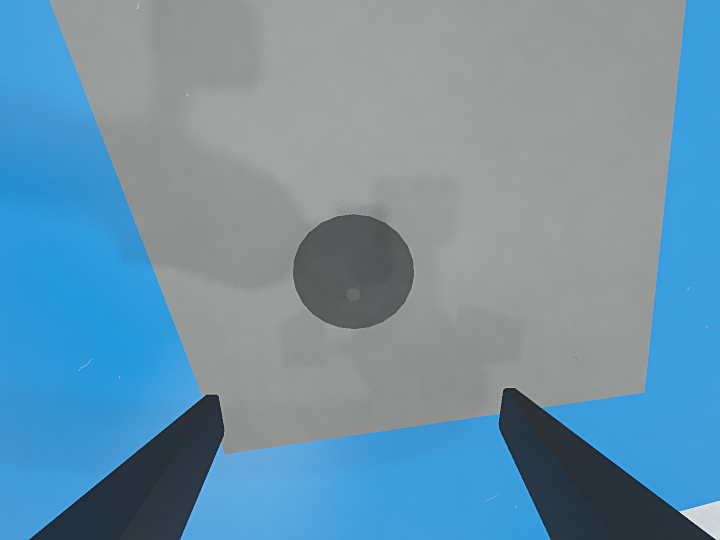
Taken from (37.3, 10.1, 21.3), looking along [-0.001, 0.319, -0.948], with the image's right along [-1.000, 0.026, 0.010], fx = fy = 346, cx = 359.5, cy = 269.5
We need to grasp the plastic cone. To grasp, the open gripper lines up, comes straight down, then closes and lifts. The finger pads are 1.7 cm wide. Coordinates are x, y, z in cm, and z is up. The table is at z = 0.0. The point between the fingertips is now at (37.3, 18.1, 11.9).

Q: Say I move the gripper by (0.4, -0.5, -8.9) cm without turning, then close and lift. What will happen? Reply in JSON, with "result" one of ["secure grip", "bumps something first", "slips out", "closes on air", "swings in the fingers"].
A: {"result": "slips out"}

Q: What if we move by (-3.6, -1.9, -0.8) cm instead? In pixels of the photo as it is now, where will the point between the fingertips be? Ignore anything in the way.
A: (467, 342)

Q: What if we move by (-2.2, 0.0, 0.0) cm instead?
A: (427, 408)
